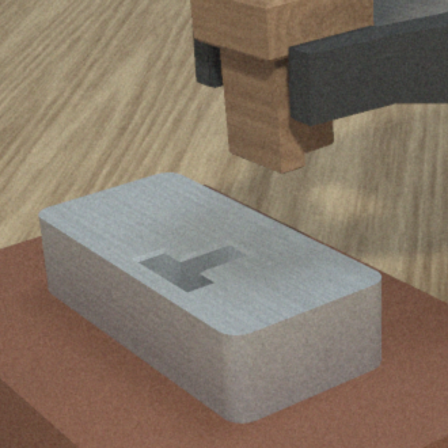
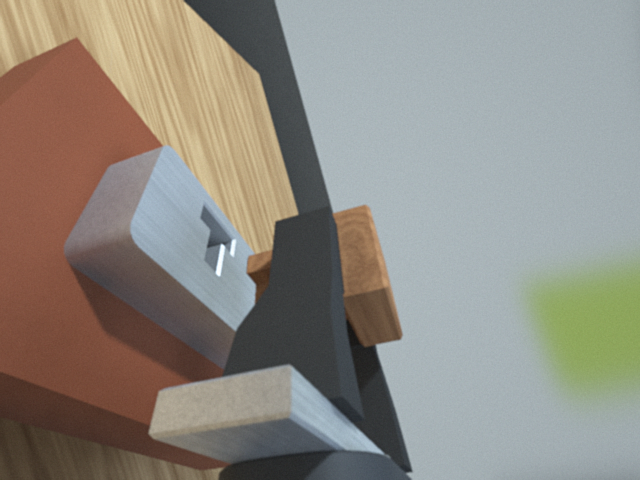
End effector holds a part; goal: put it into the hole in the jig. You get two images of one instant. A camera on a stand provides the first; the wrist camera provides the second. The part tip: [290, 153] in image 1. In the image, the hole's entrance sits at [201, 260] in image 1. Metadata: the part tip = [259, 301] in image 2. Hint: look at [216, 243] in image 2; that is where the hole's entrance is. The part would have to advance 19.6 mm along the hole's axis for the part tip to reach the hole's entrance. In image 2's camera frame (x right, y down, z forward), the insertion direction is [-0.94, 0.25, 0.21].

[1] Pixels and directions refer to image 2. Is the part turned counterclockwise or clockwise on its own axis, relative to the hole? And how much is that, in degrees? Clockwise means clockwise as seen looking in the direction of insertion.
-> 0°
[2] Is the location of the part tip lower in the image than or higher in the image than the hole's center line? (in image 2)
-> lower
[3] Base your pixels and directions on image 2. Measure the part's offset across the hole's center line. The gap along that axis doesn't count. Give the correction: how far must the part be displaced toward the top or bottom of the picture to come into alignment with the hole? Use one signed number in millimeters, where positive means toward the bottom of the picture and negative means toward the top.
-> -24 mm
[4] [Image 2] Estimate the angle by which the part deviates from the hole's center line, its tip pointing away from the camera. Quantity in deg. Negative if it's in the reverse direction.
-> -2
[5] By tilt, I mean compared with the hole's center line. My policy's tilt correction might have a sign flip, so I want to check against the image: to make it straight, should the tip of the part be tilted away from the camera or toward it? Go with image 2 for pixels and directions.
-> The tip should be tilted away from the camera.
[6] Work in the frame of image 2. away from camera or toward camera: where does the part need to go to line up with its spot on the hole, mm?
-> away from camera, 18 mm
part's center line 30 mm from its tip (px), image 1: [282, 36]
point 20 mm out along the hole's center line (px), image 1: [196, 185]
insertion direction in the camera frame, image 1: [0.06, 0.88, 0.47]
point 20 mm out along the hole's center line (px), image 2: [262, 230]
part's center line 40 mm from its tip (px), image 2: [376, 274]
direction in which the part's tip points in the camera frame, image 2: [-0.95, 0.25, 0.18]
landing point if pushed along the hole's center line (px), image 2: [207, 313]
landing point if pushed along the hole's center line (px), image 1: [292, 223]
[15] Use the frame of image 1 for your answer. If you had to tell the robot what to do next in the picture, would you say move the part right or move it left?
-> I'd say move it left.
